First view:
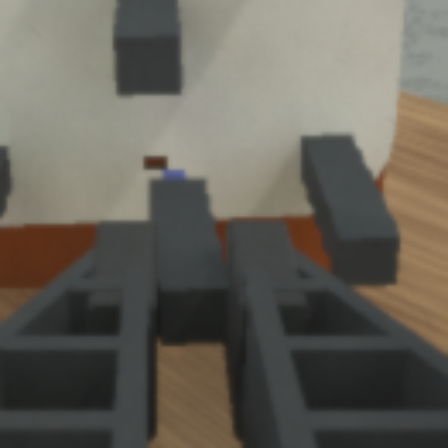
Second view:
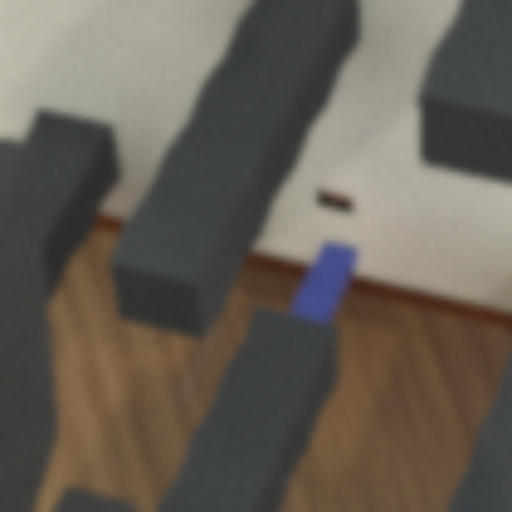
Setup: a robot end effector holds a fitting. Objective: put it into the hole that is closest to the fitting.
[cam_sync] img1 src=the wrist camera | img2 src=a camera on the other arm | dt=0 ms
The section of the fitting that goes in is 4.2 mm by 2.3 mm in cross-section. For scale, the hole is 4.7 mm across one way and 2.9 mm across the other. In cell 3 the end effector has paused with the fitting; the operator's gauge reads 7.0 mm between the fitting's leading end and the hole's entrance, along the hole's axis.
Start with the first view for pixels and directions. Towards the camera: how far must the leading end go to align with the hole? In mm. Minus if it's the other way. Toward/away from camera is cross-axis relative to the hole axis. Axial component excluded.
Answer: 0.0

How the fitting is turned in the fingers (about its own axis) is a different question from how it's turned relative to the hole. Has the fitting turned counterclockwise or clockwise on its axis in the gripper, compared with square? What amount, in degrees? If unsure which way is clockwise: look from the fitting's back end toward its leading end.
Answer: Unclear from this view: somewhere between 32 deg clockwise and 8 deg counterclockwise. A closer look or another angle would help.

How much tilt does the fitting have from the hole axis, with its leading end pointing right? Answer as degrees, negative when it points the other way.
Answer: -2

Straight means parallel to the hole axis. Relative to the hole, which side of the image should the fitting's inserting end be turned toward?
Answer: Right

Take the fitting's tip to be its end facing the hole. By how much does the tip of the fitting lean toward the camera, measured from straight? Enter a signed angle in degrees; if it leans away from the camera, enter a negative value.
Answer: -4°

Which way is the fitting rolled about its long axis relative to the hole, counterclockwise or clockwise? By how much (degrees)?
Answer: Unclear from this view: probably between 9 deg clockwise and 31 deg counterclockwise. A closer look or another angle would help.
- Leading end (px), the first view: (173, 175)
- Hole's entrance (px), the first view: (155, 162)
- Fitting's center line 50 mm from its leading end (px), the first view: (189, 285)
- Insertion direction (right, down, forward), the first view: [0.00, -0.47, 0.88]
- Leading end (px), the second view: (341, 250)
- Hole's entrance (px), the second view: (335, 201)
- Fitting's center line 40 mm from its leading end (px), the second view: (221, 507)
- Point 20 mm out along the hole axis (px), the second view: (274, 326)
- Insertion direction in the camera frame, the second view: [0.31, -0.72, 0.62]
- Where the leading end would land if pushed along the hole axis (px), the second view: (361, 208)
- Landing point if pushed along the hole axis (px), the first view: (172, 162)
